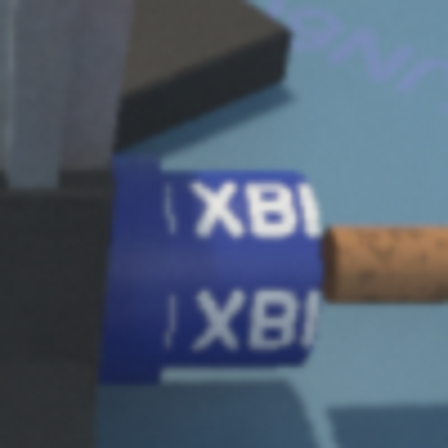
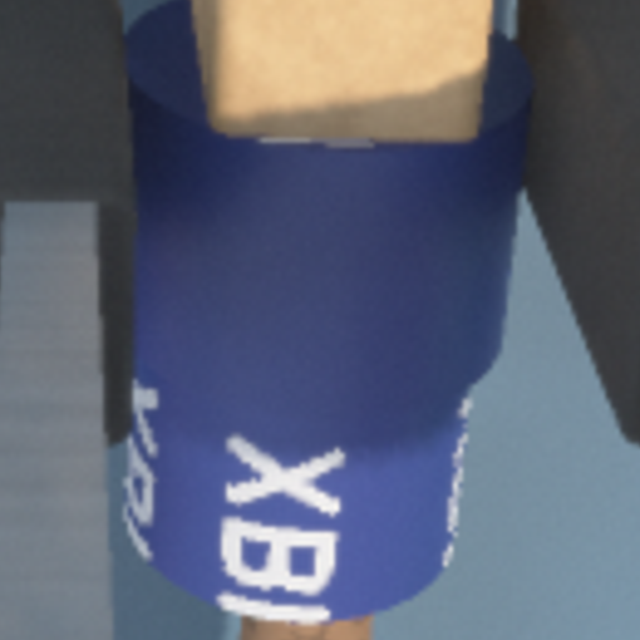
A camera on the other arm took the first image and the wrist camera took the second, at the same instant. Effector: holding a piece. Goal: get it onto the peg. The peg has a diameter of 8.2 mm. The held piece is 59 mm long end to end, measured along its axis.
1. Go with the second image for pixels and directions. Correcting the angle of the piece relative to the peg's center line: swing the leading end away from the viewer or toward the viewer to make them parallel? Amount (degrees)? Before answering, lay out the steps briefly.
Leading end at (288, 521)
30 mm back along its center line: (324, 76)
If it were straight, that would be at (315, 76)
The difference has a component of 0.6 px away from the viewer
At about 7.47 px/mm, that's 0.6 / 7.47 = 0.1 mm
Its tail end leans asin(0.1 / 30) = 0° that way
Final answer: 0 deg

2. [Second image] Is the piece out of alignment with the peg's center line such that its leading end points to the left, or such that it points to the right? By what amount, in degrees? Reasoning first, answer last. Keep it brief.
Leading end at (288, 521)
30 mm back along its center line: (324, 76)
If it were straight, that would be at (315, 76)
The difference has a component of 8.7 px to the right
At about 17.96 px/mm, that's 8.7 / 17.96 = 0.5 mm
Its tail end leans asin(0.5 / 30) = 1° that way, so its leading end points to the left
Final answer: left, 1 deg
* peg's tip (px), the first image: (328, 265)
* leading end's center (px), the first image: (299, 269)
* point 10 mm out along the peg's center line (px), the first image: (233, 266)
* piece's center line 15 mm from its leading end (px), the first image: (152, 270)
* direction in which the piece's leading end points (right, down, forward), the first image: [0.99, -0.02, 0.16]
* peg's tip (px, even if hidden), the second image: (310, 560)
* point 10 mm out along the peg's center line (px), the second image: (319, 424)
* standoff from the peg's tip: 3.5 mm
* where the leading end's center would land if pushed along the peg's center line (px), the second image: (285, 569)
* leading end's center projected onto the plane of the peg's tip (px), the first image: (332, 269)

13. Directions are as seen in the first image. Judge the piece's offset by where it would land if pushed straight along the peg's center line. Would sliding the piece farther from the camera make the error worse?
No

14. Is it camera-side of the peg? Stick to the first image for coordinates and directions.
Yes.
